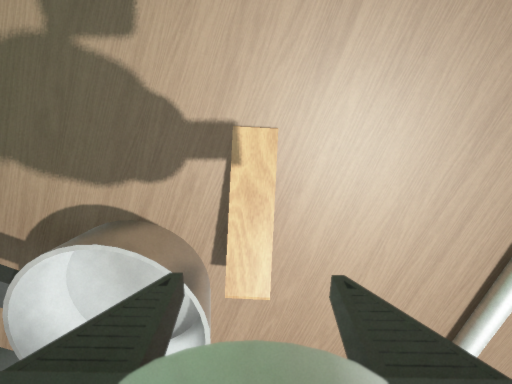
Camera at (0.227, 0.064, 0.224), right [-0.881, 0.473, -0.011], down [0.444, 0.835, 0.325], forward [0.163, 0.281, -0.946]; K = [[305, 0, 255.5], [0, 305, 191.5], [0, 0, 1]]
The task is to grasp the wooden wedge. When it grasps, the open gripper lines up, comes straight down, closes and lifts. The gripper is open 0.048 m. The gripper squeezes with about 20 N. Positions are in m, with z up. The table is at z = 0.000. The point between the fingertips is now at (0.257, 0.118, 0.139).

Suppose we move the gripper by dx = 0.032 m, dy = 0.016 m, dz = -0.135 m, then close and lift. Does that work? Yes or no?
No

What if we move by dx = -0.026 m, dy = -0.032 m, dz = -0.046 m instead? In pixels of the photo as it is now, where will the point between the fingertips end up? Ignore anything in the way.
(276, 137)

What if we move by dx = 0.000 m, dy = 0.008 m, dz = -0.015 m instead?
(267, 276)

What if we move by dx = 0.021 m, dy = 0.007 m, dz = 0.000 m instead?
(214, 324)
